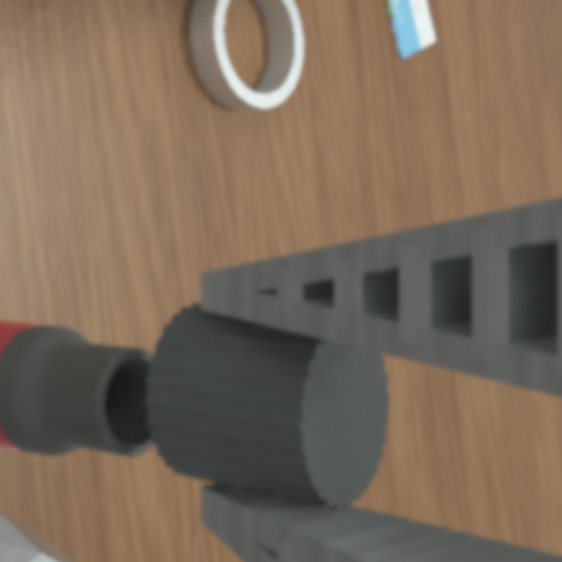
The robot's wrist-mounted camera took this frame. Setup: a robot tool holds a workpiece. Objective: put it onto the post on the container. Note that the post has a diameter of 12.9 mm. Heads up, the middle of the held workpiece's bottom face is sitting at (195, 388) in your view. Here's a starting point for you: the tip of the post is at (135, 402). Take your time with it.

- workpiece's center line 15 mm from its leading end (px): (319, 407)
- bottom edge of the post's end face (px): (130, 457)
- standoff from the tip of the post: 1.01 cm
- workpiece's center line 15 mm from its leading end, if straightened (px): (309, 403)
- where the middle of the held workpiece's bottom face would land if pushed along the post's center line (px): (128, 380)
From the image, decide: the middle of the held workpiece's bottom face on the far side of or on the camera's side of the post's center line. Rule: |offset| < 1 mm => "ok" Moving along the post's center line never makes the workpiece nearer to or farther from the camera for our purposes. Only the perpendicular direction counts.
camera's side
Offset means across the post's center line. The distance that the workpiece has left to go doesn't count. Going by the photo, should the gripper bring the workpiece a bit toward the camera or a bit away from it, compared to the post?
A bit away from the camera, 1.6 mm.
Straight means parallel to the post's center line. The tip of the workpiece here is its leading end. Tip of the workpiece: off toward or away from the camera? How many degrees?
Toward, 7°
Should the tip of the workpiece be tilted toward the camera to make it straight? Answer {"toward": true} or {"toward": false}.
{"toward": false}
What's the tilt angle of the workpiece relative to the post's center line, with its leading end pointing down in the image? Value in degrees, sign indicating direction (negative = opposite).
-1
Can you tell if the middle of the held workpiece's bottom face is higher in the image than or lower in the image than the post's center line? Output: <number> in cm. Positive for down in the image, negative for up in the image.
-0.24
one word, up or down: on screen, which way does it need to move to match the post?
down
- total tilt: 7°
